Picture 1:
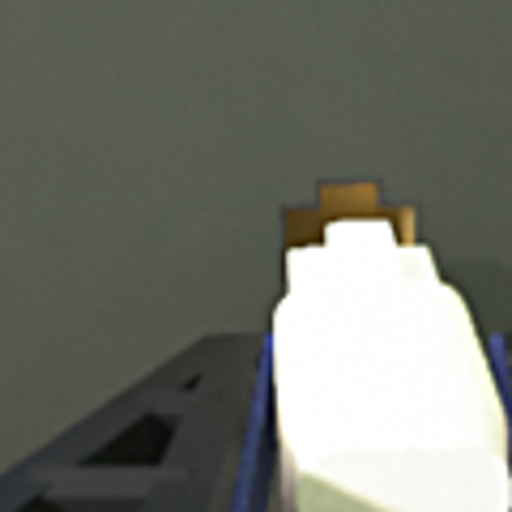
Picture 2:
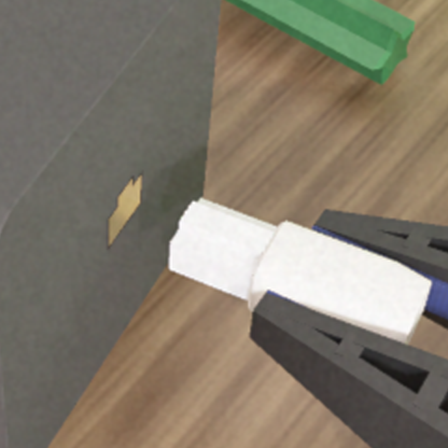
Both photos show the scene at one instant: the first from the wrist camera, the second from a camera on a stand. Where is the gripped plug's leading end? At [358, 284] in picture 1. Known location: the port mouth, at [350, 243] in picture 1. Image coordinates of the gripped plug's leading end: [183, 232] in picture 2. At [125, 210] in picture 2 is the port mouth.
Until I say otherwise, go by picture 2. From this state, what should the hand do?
It's lined up and straight, so slide it straight in.
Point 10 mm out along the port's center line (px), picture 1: [357, 279]
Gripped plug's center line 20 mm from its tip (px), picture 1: [376, 380]
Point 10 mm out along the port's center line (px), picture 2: [177, 230]
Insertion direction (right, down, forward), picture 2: [-0.88, -0.34, 0.33]
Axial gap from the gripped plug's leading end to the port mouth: 11.3 mm
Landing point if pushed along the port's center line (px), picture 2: [124, 210]
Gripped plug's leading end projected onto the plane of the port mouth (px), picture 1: [350, 242]
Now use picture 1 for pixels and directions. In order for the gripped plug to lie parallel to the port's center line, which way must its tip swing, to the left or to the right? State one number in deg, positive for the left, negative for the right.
+0.1
